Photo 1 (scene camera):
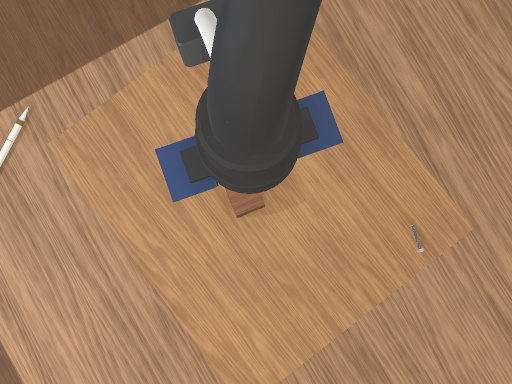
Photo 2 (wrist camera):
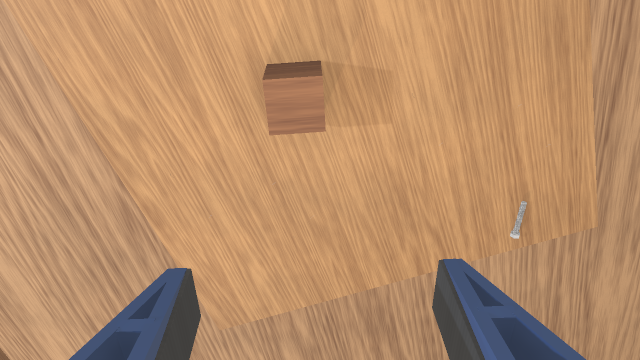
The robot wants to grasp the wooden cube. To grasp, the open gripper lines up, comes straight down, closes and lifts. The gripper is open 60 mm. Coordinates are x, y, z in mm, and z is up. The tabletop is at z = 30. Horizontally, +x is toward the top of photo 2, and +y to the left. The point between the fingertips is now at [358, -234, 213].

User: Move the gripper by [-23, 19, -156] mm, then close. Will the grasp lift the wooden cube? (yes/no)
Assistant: yes
